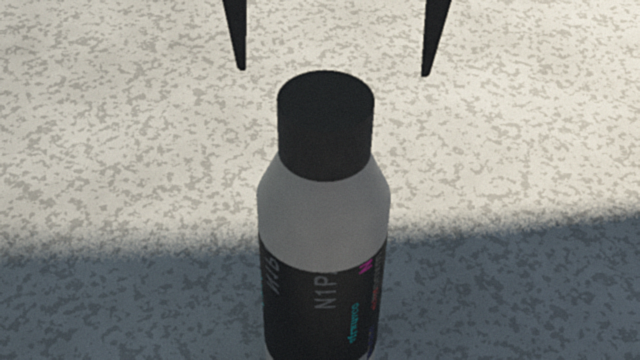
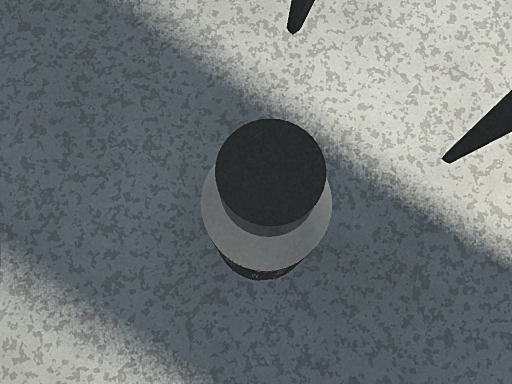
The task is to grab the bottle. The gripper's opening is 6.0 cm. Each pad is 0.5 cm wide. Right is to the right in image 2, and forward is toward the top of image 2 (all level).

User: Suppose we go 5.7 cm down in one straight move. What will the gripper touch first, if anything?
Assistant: Nothing
